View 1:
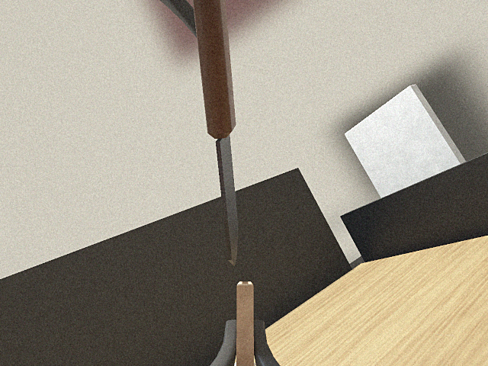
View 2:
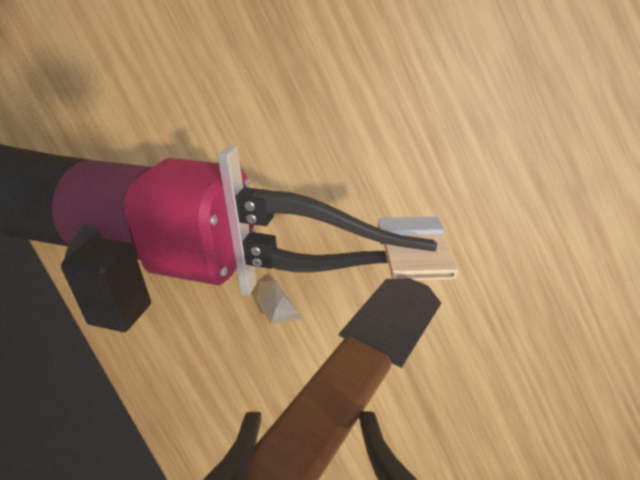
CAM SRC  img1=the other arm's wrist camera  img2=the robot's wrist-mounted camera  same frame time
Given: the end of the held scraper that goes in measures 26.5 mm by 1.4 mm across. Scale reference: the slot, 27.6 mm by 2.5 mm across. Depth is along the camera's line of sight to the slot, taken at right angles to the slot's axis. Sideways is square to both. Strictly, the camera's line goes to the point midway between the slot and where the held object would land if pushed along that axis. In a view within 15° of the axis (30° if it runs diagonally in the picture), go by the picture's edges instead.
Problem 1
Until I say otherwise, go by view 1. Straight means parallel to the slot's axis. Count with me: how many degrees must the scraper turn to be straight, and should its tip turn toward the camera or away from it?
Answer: 34 degrees, toward the camera.
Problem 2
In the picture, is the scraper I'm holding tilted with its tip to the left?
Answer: No
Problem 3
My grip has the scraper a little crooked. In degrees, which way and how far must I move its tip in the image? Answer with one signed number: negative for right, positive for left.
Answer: 5°
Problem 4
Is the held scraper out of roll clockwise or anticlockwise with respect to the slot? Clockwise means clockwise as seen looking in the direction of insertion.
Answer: clockwise
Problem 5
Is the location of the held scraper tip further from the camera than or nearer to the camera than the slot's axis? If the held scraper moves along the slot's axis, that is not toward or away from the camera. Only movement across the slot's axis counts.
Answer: nearer
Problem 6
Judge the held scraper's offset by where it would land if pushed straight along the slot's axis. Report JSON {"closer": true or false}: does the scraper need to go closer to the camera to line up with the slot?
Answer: {"closer": false}
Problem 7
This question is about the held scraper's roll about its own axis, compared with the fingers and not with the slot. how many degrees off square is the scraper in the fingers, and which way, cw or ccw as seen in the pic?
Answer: 4° cw
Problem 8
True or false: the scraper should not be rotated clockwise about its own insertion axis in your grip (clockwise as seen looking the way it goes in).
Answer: True
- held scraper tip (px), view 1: (235, 259)
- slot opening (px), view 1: (245, 282)
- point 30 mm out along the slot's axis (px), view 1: (245, 209)
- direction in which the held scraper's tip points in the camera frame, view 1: [0.08, 0.95, 0.29]
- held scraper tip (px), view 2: (419, 282)
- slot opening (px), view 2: (425, 275)
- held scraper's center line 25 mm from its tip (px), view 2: (396, 312)
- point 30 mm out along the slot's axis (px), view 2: (440, 322)
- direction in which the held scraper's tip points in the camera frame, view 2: [0.54, -0.41, 0.73]
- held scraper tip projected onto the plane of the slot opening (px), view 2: (415, 270)
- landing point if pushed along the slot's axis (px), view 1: (235, 283)
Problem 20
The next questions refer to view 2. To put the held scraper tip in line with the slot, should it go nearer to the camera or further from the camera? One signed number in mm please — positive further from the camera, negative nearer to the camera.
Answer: 5.3
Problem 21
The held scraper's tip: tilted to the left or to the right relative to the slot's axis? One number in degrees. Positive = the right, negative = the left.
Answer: 30
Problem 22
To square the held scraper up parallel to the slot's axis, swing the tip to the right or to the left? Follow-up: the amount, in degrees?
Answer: 30° left
